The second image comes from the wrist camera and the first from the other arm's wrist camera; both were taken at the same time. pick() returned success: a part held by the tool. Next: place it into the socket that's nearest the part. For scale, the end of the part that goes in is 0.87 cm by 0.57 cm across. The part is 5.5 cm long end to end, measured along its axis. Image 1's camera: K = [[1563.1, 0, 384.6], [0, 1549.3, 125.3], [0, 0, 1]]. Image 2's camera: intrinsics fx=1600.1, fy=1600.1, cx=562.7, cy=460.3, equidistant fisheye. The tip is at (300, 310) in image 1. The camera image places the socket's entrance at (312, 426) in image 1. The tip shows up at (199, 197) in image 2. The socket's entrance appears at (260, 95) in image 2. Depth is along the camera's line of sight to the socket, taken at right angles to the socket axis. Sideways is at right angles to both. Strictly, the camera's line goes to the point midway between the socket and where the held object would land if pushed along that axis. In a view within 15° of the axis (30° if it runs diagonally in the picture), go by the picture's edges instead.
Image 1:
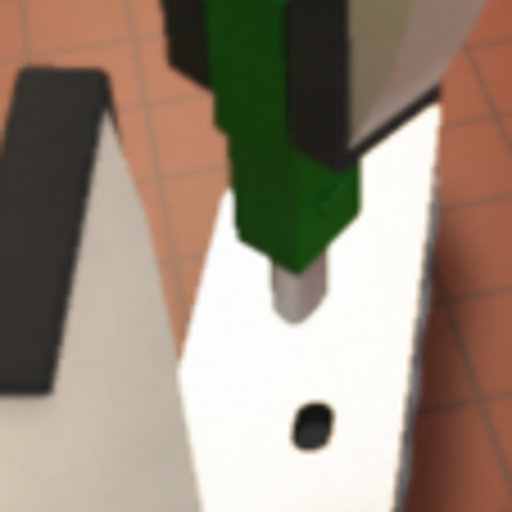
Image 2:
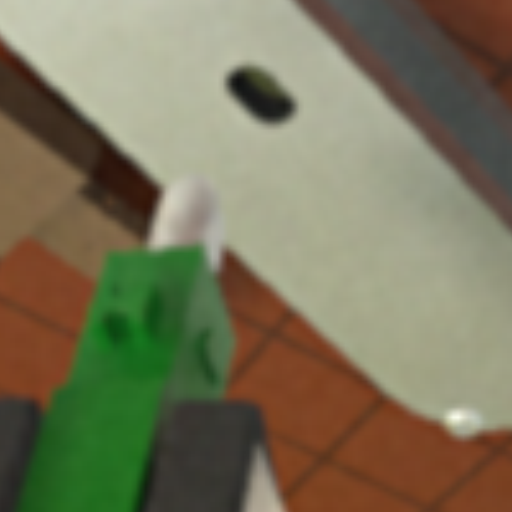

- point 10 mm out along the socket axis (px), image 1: (307, 377)
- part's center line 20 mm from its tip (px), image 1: (298, 195)
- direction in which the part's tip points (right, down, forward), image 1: [-0.02, 0.74, 0.68]
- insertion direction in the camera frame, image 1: [0.04, 0.74, 0.67]
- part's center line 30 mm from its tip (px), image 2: (140, 418)
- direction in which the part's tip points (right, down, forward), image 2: [0.01, -0.75, 0.66]
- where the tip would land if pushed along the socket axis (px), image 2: (240, 80)
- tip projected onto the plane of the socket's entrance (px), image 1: (311, 408)
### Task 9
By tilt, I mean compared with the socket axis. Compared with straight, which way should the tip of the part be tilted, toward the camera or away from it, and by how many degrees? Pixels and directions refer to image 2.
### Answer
Toward the camera, 3°
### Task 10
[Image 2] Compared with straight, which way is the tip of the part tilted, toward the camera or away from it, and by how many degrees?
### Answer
Away from the camera, 3°
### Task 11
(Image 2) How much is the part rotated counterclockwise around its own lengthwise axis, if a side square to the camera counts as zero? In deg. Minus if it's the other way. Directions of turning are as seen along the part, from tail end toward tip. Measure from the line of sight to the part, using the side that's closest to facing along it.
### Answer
+26
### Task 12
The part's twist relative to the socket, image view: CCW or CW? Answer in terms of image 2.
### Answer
CW
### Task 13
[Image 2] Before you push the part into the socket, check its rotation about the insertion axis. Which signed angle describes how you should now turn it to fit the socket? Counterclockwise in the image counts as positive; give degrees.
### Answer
+30°
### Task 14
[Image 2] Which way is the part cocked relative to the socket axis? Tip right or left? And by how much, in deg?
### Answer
left, 2°
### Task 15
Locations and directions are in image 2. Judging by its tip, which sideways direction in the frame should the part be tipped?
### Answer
Right
